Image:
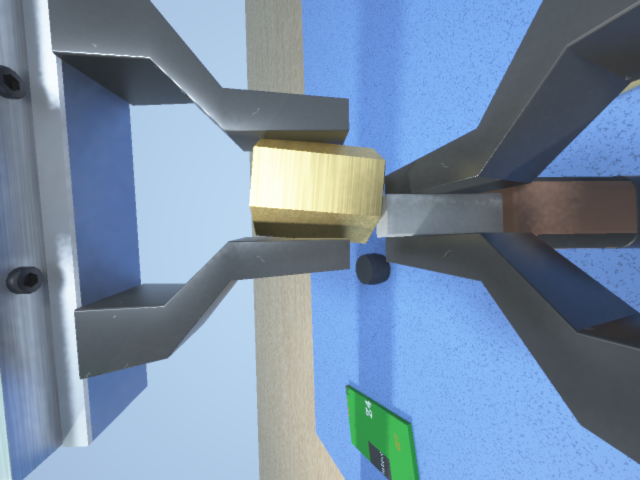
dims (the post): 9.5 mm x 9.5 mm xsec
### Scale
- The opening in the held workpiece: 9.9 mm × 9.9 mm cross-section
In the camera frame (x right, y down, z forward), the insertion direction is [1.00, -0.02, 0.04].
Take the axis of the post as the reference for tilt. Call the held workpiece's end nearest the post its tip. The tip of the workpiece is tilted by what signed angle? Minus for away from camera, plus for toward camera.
-2.2°
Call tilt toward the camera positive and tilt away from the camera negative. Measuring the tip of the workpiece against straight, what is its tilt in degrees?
-2.2°
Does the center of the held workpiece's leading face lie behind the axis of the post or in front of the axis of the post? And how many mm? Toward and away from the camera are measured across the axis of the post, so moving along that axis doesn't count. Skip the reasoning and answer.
In front, 0.6 mm
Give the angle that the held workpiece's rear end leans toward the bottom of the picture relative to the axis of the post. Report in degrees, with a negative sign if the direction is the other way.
-5.4
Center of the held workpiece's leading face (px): (370,196)
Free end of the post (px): (381,217)
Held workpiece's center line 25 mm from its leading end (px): (263,186)
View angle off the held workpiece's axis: 74.9 deg
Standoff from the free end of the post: 2.9 mm
